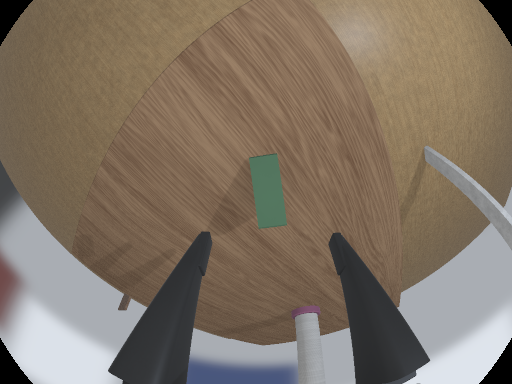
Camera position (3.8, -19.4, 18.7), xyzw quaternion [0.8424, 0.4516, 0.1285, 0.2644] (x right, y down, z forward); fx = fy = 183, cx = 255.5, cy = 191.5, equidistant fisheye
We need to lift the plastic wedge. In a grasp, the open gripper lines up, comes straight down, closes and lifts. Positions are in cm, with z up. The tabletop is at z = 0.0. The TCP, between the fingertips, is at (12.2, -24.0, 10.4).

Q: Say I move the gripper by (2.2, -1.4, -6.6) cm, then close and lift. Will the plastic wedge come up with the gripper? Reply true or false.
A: false
